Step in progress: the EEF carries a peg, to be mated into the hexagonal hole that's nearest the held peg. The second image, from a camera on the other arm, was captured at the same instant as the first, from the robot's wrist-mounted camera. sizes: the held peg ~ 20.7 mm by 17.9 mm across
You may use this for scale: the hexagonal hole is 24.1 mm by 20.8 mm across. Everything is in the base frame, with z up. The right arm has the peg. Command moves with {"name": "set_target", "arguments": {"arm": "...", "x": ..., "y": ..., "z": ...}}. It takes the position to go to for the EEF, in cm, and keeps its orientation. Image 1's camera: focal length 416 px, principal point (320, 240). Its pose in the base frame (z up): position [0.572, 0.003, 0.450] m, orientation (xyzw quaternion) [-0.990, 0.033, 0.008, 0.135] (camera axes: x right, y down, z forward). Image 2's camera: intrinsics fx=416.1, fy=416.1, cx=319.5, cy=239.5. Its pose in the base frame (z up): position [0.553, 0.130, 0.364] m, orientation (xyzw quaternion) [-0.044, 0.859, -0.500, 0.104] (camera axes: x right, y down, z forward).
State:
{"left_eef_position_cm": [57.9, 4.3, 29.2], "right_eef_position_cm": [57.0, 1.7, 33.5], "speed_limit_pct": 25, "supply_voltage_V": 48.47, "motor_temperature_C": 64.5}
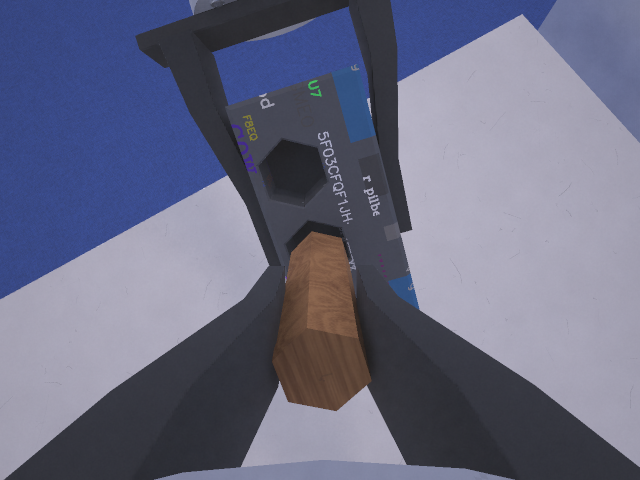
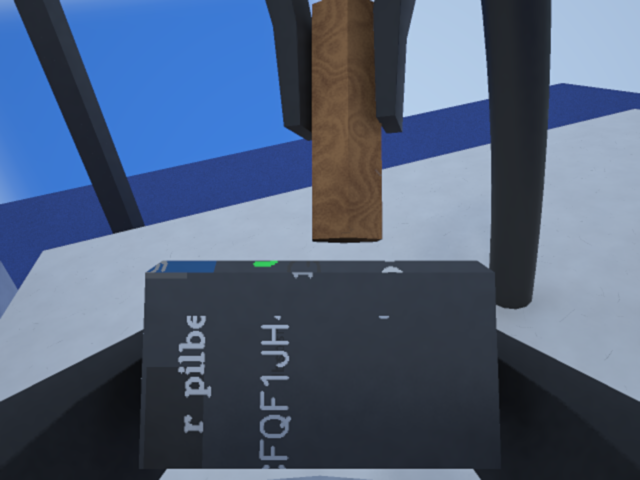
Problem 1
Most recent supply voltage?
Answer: 48.47 V

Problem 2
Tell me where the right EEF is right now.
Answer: [57.0, 1.7, 33.5]

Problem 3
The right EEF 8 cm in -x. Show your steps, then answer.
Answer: Now at [57.0, 1.7, 33.5]
Move by [-8.0, 0.0, 0.0]
x: 57.0 - 8.0 = 49.0
y: 1.7 + 0.0 = 1.7
z: 33.5 + 0.0 = 33.5
So: {"name": "set_target", "arguments": {"arm": "right", "x": 49.0, "y": 1.7, "z": 33.5}}
